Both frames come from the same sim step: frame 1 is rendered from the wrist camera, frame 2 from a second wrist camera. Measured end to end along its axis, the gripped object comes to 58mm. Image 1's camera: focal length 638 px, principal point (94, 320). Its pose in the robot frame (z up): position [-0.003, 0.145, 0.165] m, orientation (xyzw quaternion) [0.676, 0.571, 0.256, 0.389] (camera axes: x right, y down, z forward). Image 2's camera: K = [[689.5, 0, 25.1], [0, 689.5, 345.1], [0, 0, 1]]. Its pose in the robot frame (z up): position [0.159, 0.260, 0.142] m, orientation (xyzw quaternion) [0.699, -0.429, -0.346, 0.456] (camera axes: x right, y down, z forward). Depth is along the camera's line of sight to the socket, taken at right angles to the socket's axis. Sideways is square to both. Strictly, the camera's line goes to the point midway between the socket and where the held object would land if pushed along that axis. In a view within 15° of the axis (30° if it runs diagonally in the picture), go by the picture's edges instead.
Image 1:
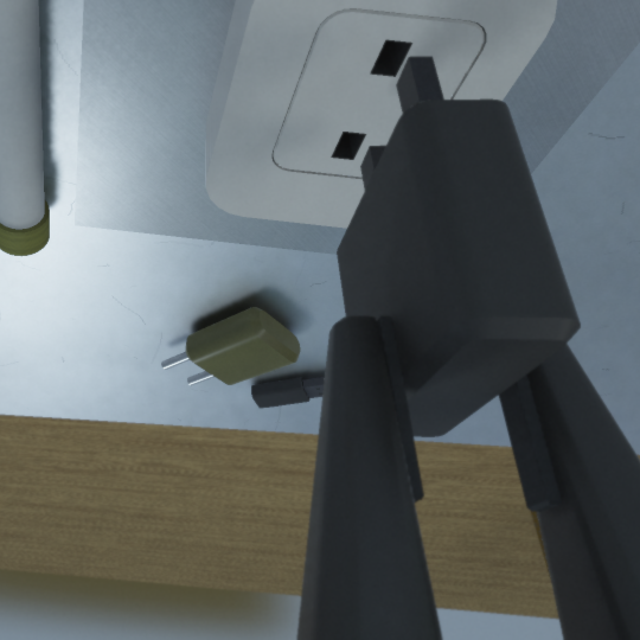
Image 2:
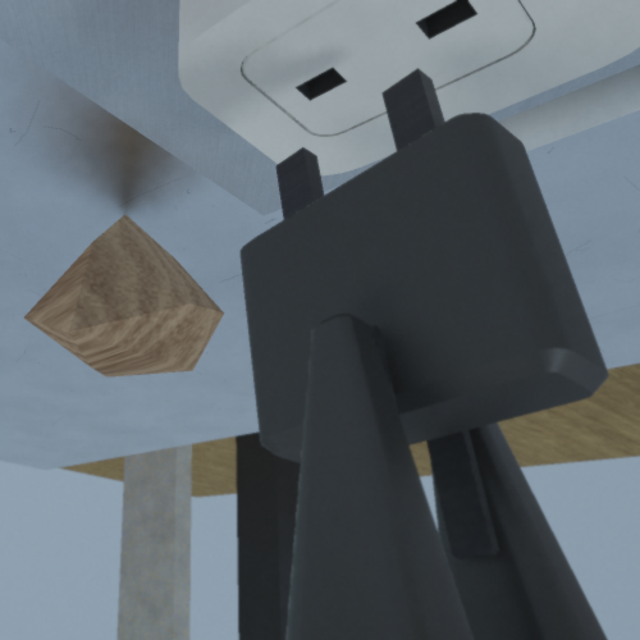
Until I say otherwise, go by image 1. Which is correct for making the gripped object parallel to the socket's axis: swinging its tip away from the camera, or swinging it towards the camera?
away
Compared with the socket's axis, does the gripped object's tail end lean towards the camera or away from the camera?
away
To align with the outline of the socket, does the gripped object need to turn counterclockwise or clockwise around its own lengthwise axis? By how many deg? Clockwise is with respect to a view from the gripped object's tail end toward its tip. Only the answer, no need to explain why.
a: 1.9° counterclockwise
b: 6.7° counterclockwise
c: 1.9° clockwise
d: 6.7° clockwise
d
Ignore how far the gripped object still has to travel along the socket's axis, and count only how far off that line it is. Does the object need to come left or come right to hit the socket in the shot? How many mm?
Left, 3.8 mm
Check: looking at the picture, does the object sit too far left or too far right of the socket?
Too far right
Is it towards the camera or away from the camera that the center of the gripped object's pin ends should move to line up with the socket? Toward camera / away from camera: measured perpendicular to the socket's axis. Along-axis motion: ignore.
away
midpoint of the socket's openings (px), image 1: (368, 105)
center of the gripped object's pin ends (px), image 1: (392, 115)
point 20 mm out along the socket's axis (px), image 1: (382, 169)
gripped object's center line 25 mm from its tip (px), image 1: (415, 220)
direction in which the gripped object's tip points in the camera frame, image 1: [0.05, -0.89, 0.46]
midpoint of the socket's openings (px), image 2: (379, 53)
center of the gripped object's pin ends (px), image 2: (347, 124)
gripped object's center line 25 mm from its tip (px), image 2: (371, 237)
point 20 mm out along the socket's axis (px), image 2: (389, 147)
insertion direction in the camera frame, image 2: [0.09, -0.93, 0.34]
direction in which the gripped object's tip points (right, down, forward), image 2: [0.05, -0.89, 0.46]
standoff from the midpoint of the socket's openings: 11.7 mm
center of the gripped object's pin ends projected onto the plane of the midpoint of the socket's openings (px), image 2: (342, 71)
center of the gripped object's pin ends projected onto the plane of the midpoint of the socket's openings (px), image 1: (382, 78)
